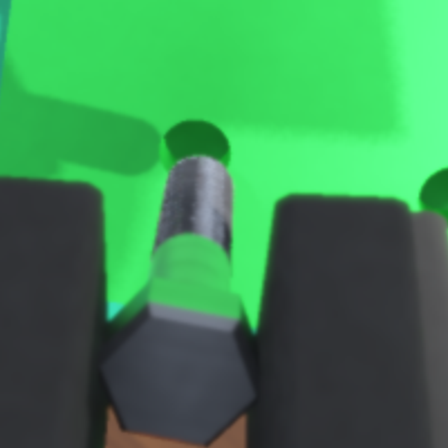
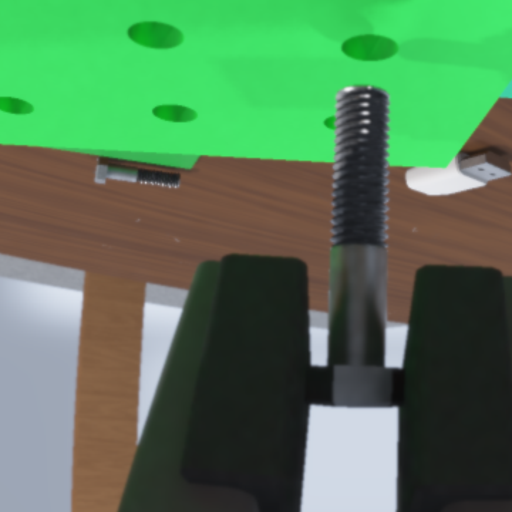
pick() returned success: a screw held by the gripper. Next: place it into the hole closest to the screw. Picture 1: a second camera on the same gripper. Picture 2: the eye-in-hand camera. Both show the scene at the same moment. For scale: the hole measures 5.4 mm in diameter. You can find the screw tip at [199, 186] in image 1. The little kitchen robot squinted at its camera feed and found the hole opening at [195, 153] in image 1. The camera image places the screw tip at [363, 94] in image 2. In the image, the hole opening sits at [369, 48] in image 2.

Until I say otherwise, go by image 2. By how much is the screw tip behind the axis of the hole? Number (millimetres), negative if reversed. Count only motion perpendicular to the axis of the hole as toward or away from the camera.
-0.5
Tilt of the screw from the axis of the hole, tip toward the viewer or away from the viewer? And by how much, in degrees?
2.7° toward
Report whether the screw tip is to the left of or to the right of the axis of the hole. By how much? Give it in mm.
0.6 mm left
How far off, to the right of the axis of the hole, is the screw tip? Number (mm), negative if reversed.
-0.6
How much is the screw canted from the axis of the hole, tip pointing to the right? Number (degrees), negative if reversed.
+0.8
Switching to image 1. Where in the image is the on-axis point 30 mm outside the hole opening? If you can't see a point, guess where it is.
[162, 371]
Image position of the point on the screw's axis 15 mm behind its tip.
[189, 277]
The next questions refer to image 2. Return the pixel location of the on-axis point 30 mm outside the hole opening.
[366, 381]
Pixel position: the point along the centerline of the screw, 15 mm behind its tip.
[358, 261]
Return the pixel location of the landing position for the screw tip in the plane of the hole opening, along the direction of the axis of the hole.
[363, 45]
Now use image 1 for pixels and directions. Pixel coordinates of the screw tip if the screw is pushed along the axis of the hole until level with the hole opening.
[202, 160]
